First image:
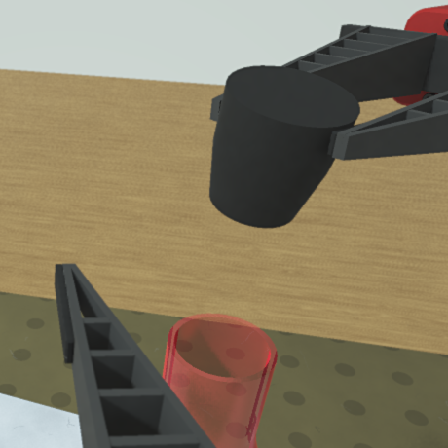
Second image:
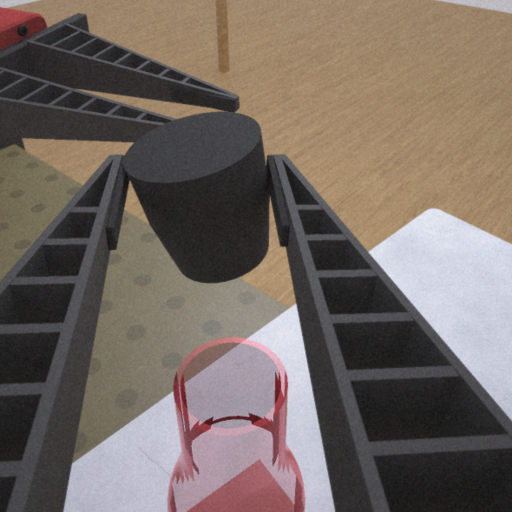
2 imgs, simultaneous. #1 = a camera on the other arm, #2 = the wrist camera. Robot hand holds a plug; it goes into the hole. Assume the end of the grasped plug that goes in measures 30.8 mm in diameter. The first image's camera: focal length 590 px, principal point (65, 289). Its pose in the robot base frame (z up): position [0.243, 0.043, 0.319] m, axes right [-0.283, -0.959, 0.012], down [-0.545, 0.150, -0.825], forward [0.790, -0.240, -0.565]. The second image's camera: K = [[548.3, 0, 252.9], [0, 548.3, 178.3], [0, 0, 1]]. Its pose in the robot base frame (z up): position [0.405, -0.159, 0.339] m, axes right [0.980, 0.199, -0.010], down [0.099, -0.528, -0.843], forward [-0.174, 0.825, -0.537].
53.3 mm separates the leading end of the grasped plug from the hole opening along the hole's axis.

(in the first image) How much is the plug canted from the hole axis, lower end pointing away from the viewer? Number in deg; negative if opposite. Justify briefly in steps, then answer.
If it were straight, the plug would be seen about 66° from end-on
It's seen about 58° from end-on
Its upper end leans 66 - 58 = 8° toward the viewer, so its lower end points away from the viewer
Answer: 8

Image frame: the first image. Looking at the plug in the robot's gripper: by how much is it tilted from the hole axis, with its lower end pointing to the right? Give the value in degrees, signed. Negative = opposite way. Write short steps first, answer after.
Lower end at (252, 201)
30 mm back along its center line: (289, 102)
If it were straight, that would be at (274, 94)
The difference has a component of 15.6 px to the right
At about 4.16 px/mm, that's 15.6 / 4.16 = 3.8 mm
Its upper end leans asin(3.8 / 30) = 7° that way, so its lower end points to the left
Answer: -7
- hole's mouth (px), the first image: (221, 345)
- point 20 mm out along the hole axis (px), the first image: (231, 296)
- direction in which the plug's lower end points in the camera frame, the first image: [-0.09, 0.72, 0.69]
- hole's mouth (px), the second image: (230, 382)
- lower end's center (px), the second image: (222, 250)
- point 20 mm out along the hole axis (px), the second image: (228, 338)
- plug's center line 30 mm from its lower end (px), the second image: (194, 152)
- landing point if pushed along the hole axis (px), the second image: (229, 381)
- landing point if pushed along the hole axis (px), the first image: (221, 346)

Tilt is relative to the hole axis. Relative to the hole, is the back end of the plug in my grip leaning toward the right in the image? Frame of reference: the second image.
No

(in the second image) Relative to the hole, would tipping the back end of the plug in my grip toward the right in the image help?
Yes
